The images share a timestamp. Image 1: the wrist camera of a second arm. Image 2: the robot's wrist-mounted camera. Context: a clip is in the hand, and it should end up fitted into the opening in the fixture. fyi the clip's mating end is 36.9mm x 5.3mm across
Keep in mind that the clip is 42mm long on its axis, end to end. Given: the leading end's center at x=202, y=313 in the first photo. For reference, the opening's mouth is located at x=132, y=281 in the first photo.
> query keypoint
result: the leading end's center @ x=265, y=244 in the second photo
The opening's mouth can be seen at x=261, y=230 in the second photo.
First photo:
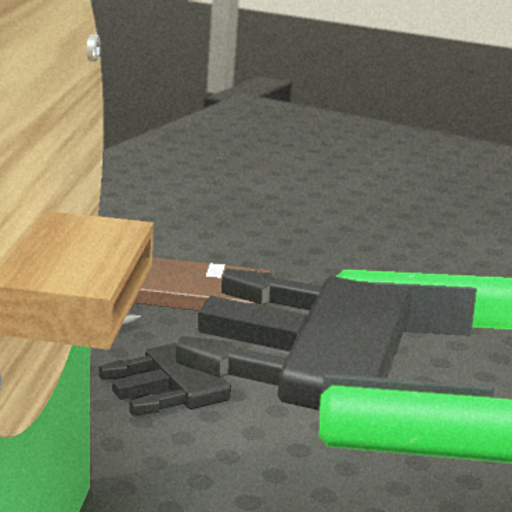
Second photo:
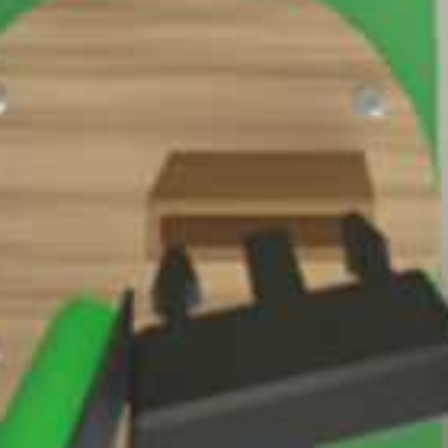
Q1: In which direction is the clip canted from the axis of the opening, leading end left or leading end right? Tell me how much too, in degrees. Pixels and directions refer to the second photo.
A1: Left, 9.9°

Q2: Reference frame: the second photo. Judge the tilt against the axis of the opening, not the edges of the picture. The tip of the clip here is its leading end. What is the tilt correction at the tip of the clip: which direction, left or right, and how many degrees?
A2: Right, 9.9°

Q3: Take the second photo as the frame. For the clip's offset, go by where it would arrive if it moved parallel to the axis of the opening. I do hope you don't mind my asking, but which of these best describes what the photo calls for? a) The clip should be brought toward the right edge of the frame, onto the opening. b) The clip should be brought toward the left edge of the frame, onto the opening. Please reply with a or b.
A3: b

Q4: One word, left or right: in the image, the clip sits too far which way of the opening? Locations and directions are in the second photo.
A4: right

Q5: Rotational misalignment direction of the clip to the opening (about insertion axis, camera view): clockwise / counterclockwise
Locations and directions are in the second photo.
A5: counterclockwise

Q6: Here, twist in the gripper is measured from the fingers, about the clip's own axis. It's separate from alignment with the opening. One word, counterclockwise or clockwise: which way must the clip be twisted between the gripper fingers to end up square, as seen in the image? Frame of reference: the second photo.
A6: clockwise

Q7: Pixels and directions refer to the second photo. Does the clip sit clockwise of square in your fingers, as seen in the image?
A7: No

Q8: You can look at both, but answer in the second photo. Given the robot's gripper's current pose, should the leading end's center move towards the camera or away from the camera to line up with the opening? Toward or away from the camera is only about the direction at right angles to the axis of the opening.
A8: Away
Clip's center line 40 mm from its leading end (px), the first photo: x=385, y=350
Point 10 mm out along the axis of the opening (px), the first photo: x=177, y=286
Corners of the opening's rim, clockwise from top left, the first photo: x=150, y=236, x=150, y=260, x=112, y=332, x=112, y=306
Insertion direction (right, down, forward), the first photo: [-0.97, -0.13, 0.19]
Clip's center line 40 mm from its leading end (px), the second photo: x=310, y=407
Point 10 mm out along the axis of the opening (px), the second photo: x=258, y=256
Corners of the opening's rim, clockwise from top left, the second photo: x=160, y=213, x=362, y=213, x=362, y=247, x=159, y=247
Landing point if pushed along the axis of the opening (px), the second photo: x=269, y=203
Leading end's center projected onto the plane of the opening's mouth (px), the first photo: x=130, y=304
